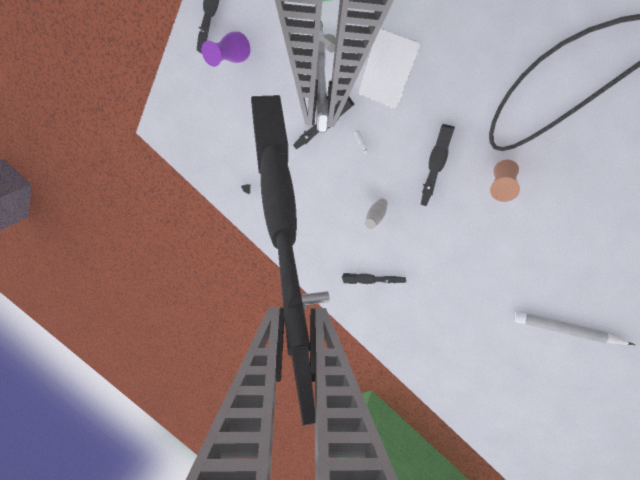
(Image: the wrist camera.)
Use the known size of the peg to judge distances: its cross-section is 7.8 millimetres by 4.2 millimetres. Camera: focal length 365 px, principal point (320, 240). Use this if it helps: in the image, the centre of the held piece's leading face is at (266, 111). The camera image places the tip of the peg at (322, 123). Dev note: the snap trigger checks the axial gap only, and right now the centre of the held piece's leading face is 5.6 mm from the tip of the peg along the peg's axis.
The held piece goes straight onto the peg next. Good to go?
No. Swing the held piece's tail end 10° left and 17° closer to the camera, pivoting on its leading end. Move the held piece 0.0202 m right and 0.0054 m farther from the camera. Then guide it straight on.

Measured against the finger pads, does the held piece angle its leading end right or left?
left

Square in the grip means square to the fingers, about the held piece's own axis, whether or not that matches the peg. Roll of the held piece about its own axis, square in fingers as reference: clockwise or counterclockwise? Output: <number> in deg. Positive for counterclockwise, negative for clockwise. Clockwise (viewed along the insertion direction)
-1

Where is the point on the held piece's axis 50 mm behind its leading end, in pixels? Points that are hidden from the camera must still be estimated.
(283, 238)

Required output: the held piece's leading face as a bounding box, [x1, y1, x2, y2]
[250, 94, 280, 126]

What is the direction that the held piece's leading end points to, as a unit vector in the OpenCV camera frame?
[-0.17, -0.87, 0.46]

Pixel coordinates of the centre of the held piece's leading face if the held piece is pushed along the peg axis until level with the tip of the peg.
(267, 104)

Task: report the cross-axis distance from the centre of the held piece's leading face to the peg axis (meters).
0.0209 m
